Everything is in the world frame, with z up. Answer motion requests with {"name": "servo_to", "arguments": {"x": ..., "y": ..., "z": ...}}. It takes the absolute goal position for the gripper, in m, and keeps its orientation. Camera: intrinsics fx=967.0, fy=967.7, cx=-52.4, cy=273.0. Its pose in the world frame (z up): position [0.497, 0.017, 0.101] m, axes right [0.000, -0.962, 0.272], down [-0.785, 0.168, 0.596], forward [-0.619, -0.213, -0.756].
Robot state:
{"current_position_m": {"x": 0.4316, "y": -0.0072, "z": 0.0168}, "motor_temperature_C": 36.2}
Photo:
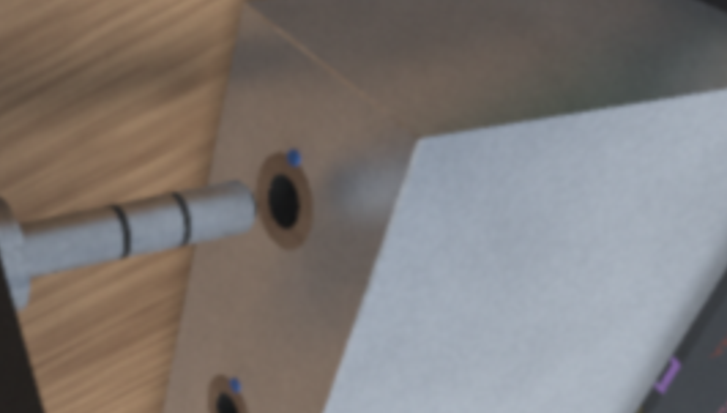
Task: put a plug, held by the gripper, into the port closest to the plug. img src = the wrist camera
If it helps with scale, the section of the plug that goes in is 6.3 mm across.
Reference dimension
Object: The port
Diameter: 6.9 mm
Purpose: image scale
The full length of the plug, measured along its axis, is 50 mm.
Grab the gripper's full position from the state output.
{"x": 0.4316, "y": -0.0072, "z": 0.0168}
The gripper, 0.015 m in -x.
{"name": "servo_to", "arguments": {"x": 0.4166, "y": -0.0072, "z": 0.0168}}
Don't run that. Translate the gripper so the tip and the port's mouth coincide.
{"name": "servo_to", "arguments": {"x": 0.4303, "y": -0.0131, "z": 0.0158}}
